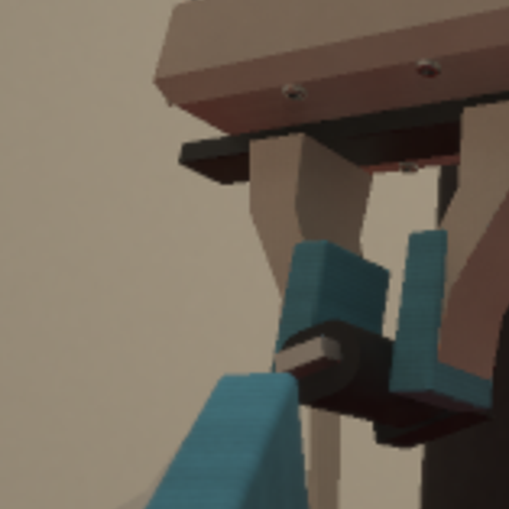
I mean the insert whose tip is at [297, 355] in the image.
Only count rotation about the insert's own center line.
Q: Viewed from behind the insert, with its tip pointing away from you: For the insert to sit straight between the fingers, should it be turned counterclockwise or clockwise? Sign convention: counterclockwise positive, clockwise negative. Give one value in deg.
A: +19
